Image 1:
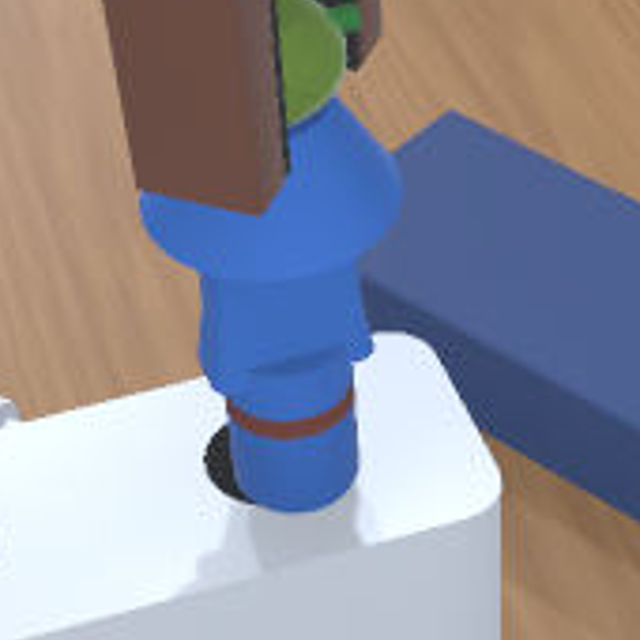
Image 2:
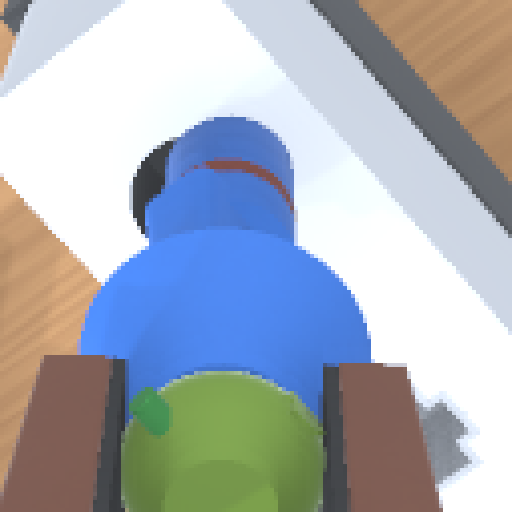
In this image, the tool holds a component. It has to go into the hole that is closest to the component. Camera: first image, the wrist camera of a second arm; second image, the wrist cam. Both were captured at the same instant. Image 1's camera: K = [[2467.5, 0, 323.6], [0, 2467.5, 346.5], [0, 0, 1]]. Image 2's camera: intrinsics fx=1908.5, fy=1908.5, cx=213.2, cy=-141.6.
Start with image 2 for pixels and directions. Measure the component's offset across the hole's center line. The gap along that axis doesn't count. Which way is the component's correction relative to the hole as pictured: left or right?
Left

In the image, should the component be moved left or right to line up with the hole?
Left

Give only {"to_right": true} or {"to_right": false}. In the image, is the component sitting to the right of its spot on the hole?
{"to_right": true}

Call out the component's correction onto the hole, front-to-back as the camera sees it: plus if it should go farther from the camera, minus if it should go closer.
+5 mm
